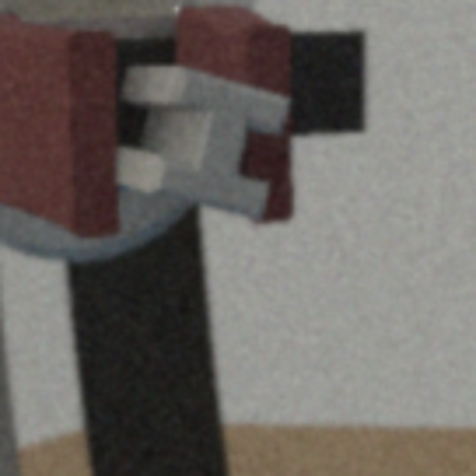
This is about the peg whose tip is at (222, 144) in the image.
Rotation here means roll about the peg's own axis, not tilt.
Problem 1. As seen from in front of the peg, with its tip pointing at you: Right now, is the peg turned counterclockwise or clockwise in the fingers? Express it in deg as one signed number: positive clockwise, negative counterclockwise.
17
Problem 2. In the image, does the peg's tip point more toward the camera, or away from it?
toward
